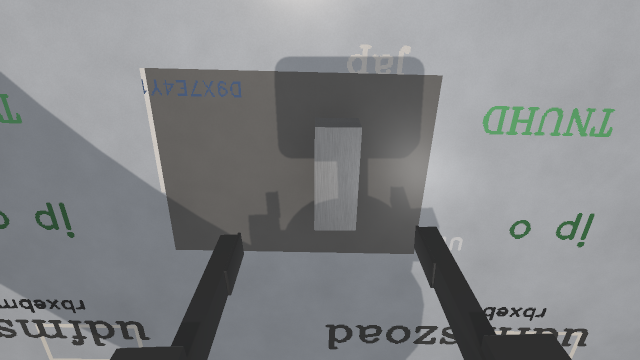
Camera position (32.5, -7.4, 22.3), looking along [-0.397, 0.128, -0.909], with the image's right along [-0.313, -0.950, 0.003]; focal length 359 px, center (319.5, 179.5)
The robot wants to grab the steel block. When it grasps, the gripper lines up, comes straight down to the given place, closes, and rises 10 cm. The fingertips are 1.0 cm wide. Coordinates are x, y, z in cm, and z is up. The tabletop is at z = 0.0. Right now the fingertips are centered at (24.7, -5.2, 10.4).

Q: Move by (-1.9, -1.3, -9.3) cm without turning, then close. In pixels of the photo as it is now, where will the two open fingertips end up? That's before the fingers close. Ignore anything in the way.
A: (299, 178) and (405, 174)

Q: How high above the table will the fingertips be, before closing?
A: 1.2 cm

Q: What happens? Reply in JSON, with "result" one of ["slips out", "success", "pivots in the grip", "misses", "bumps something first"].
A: {"result": "success"}

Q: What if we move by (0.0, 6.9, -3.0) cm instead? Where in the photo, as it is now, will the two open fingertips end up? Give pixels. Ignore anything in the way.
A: (125, 245) and (261, 239)

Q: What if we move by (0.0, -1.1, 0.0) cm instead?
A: (269, 235) and (443, 228)
